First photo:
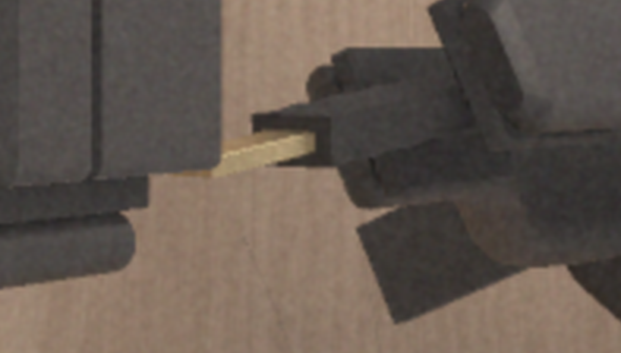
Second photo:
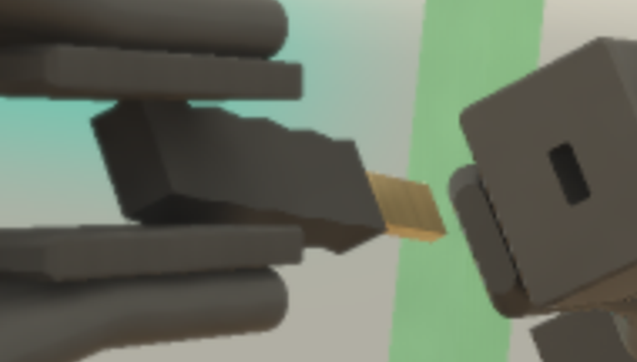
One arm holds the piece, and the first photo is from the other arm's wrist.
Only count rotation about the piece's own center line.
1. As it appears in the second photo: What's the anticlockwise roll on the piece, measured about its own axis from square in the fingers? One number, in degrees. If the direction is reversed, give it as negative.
25
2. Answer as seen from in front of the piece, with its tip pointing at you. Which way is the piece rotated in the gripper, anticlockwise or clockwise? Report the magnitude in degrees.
25 degrees clockwise
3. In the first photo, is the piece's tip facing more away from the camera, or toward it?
toward
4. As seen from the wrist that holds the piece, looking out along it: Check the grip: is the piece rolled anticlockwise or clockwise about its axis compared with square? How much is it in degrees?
25 degrees anticlockwise
